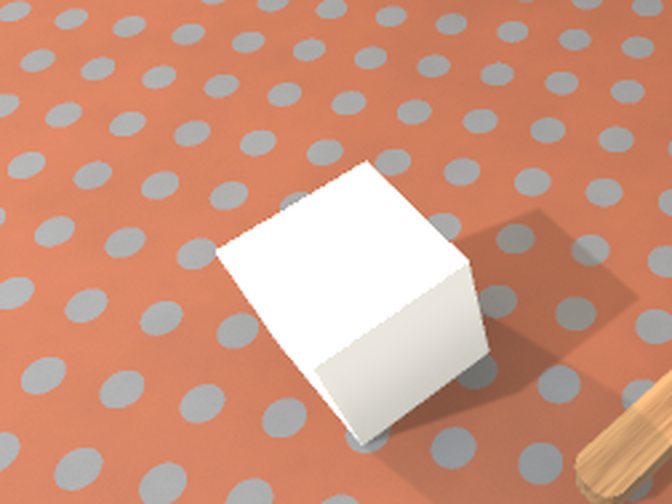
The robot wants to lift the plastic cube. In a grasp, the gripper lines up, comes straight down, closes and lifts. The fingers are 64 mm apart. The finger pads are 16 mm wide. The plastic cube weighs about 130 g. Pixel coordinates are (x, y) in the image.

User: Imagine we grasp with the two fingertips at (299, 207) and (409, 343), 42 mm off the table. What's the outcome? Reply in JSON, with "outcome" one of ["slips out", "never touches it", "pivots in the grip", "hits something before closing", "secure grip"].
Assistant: {"outcome": "secure grip"}
